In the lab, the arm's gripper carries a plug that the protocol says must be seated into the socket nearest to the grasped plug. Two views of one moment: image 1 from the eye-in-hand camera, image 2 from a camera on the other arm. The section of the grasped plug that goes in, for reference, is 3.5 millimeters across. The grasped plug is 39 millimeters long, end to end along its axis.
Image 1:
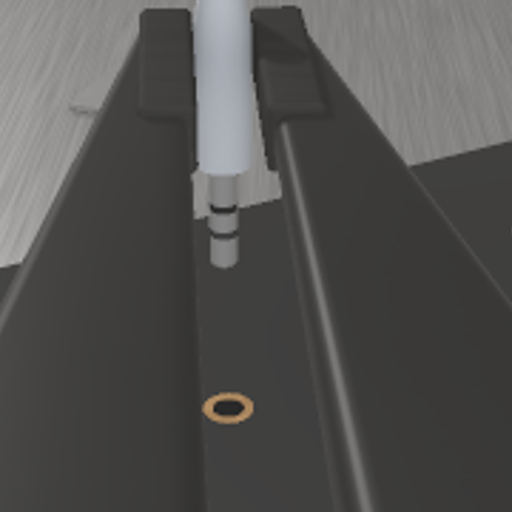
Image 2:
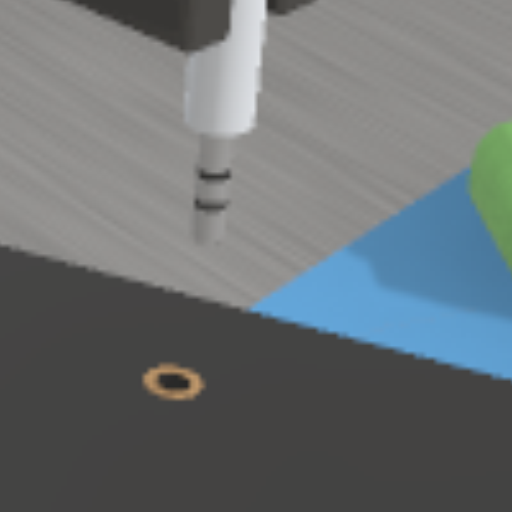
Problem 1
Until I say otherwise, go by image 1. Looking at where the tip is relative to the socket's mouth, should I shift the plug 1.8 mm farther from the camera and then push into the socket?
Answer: No. That move goes the wrong way. Swing the plug's upper end 2.1° farther from the camera, pivoting on its tip. Move the plug 1.8 mm closer to the camera. Then guide it straight in.
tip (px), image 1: (223, 263)
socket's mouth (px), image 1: (228, 408)
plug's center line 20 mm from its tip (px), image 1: (222, 117)
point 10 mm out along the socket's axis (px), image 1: (225, 337)
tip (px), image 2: (206, 238)
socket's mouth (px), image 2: (173, 382)
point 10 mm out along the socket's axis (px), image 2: (184, 305)
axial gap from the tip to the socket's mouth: 19.2 mm
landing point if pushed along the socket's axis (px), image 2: (184, 390)
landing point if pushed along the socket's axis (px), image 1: (228, 399)
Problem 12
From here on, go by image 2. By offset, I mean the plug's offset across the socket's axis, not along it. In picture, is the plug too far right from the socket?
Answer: Yes
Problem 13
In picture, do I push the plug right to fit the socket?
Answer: No
